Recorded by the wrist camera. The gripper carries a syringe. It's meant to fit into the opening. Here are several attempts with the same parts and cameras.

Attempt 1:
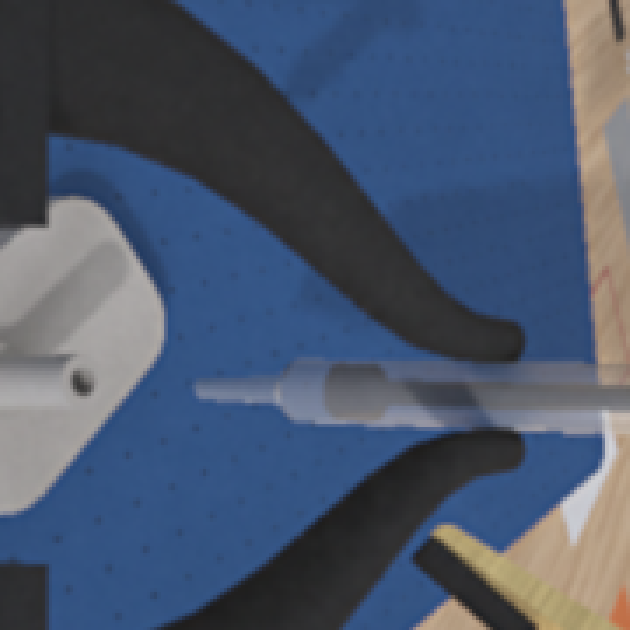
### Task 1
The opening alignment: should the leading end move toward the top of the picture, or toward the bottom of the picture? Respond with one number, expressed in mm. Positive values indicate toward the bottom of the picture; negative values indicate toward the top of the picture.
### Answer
-1.2
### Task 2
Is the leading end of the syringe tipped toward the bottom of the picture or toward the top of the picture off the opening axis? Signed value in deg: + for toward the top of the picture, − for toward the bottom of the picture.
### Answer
+1
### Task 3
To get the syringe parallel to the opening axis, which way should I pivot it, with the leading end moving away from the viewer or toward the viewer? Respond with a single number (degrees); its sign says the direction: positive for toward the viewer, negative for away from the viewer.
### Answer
+1
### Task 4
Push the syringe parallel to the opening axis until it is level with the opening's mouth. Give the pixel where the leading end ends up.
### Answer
[107, 388]

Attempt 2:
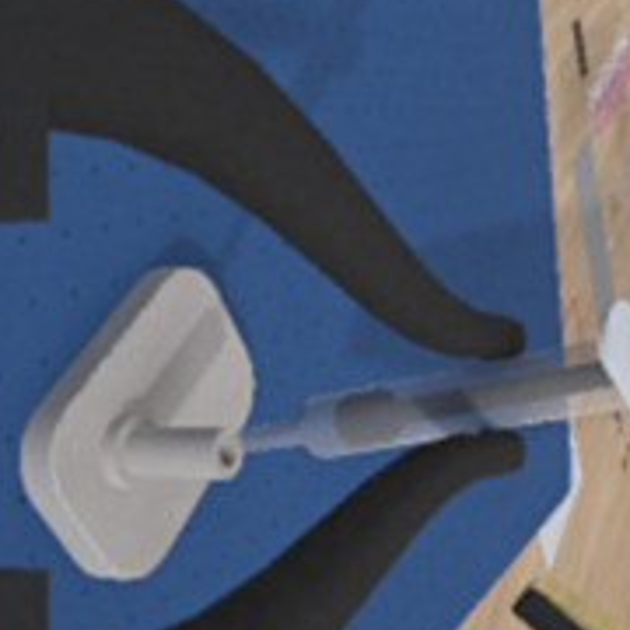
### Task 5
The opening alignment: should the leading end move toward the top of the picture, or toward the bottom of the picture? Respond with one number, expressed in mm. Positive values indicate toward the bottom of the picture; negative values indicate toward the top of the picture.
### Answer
+1.9
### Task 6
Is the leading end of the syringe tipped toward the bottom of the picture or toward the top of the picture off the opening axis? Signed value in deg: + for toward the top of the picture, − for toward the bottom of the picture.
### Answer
-8
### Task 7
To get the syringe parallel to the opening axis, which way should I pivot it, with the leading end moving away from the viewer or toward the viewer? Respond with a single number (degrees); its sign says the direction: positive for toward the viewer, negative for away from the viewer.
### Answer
+18
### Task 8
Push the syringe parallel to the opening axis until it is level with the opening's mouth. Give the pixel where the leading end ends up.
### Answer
[222, 442]

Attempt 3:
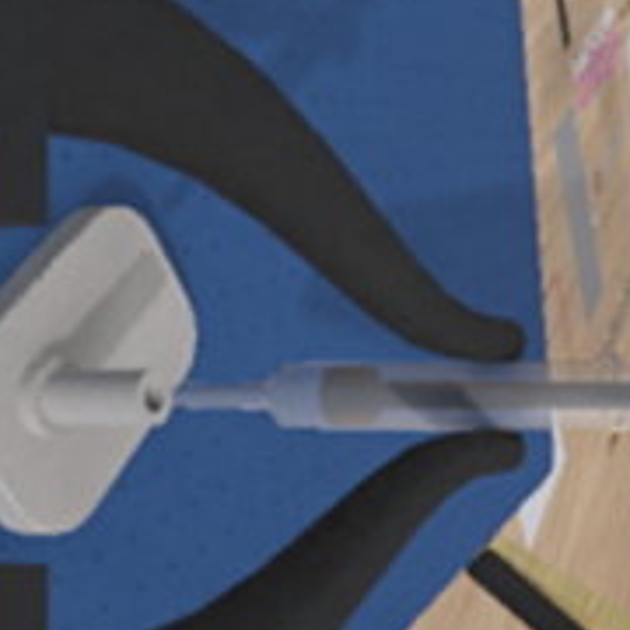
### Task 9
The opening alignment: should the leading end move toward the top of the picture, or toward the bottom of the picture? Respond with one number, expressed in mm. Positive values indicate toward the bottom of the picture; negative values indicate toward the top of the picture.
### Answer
+0.3
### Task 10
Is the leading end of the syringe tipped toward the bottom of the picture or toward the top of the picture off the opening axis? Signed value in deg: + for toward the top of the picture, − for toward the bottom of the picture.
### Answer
0
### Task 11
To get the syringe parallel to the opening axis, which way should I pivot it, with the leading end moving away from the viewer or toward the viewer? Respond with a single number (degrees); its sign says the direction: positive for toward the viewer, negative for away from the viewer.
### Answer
0
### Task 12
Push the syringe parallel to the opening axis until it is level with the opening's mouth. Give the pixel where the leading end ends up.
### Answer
[140, 395]
